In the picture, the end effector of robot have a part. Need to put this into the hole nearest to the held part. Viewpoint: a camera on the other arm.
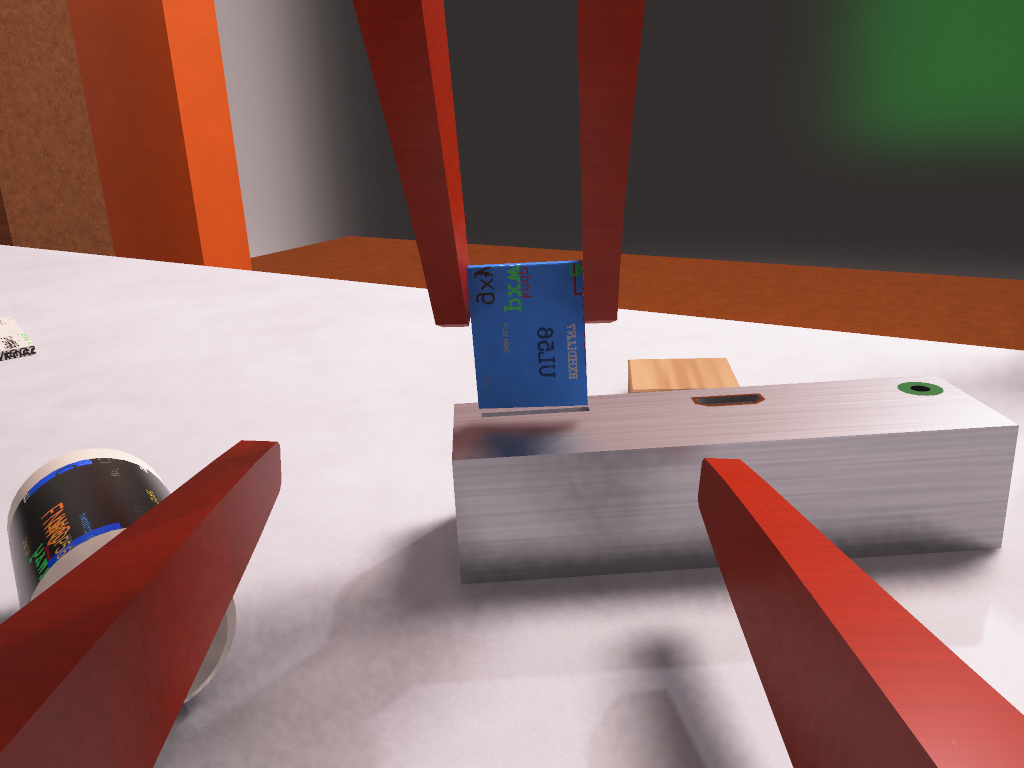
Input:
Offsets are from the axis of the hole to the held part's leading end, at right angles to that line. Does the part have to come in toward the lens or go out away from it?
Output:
out
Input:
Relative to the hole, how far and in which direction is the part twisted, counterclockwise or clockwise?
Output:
It's twisted 7° clockwise.
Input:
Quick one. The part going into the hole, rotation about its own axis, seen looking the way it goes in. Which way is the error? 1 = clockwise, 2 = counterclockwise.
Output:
1
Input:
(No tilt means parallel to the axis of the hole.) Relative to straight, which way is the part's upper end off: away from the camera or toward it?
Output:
Its upper end is off toward the camera.
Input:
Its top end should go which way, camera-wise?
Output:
Away from the camera.
